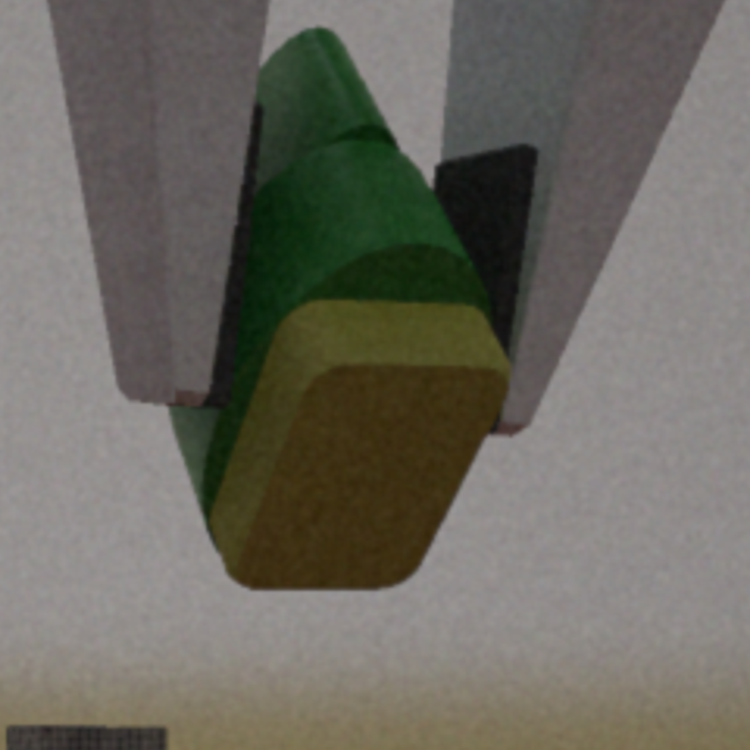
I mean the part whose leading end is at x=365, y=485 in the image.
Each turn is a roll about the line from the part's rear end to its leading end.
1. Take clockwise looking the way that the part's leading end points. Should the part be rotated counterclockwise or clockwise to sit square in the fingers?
Counterclockwise
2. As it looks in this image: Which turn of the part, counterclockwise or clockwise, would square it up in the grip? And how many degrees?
Clockwise, 5 deg
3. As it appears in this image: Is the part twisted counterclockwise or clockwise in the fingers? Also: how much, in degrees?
Counterclockwise, 5 deg
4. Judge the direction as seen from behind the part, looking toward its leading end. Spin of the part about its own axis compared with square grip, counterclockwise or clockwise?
Clockwise
